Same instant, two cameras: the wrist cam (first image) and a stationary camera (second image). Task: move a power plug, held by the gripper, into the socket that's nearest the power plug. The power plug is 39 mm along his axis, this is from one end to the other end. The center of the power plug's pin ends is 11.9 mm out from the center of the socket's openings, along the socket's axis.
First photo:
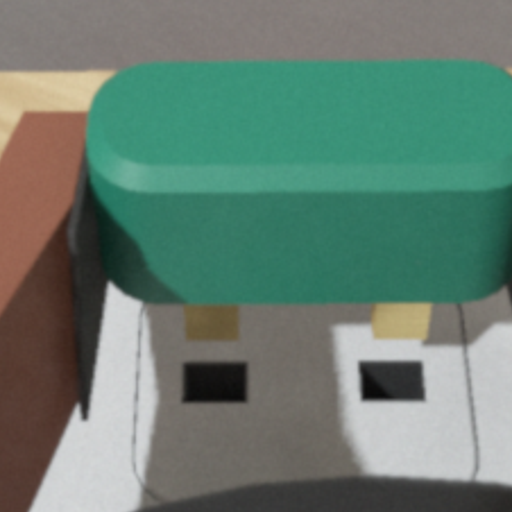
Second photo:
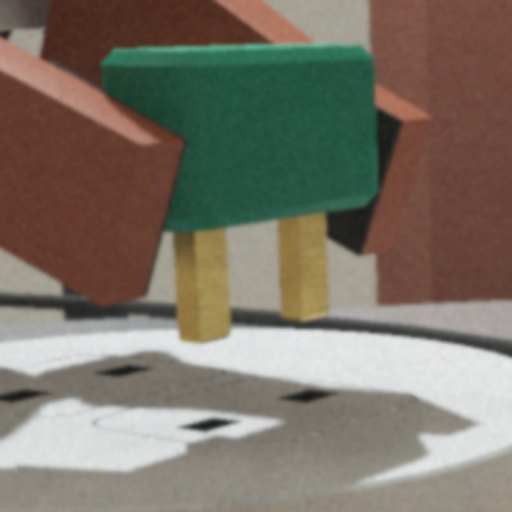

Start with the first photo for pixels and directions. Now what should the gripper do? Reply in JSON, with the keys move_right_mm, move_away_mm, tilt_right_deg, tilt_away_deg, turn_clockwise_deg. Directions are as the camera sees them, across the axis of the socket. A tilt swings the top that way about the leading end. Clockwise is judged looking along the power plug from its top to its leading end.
{"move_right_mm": 0.0, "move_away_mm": -0.1, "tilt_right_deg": 0, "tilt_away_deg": 0, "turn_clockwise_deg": 0}
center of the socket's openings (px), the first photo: (303,381)
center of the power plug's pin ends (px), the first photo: (305,328)
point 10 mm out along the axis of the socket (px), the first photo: (305,337)
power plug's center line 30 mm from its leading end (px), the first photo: (311,170)
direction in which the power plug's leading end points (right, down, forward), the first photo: [0.00, 0.69, 0.73]
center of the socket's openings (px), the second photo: (260,409)
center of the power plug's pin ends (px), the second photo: (257,328)
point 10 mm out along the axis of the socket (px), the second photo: (257,342)
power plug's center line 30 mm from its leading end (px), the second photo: (247,116)
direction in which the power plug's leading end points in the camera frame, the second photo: [0.00, 0.97, 0.25]
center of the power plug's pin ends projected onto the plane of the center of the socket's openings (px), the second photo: (260,409)
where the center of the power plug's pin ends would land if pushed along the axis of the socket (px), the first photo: (303,381)
